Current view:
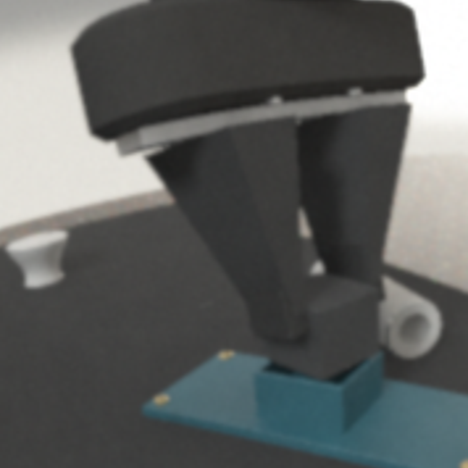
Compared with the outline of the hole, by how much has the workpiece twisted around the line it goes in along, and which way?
Clockwise, 17.2°.

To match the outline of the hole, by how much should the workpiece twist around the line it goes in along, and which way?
Anticlockwise, 17.2°.
